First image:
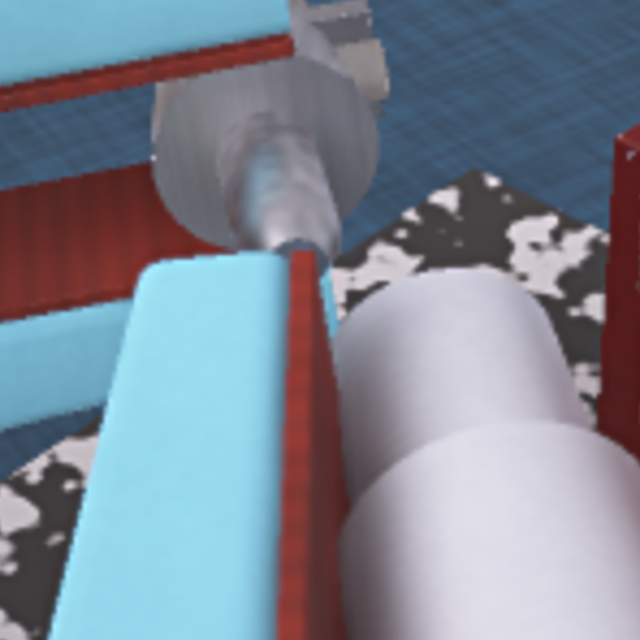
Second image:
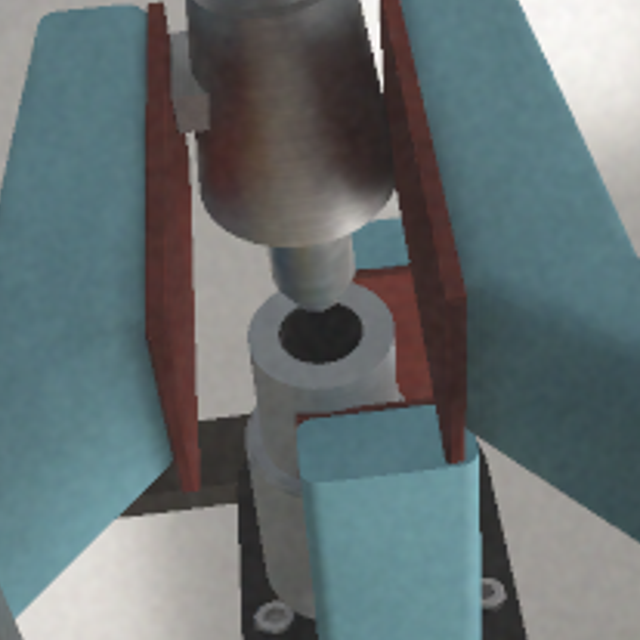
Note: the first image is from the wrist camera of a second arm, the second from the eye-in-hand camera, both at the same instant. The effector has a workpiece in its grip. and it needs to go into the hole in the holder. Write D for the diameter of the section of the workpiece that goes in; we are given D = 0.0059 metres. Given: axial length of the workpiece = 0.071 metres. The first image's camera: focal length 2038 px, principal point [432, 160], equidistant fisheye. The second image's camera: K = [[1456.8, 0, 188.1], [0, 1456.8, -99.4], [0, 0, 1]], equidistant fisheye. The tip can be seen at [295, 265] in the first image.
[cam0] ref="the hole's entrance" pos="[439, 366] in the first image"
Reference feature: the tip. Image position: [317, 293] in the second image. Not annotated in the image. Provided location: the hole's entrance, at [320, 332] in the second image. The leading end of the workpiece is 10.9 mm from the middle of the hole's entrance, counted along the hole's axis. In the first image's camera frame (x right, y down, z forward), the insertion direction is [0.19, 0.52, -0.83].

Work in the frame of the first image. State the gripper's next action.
Shift the workpiece 6 mm to the right. Then slide it straight in.
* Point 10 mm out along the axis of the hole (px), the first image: [403, 253]
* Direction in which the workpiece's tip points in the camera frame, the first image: [0.20, 0.49, -0.85]
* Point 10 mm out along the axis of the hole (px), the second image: [312, 246]
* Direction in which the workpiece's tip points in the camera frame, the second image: [0.16, 0.83, 0.53]
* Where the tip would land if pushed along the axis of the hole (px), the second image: [325, 387]
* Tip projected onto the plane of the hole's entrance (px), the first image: [325, 390]
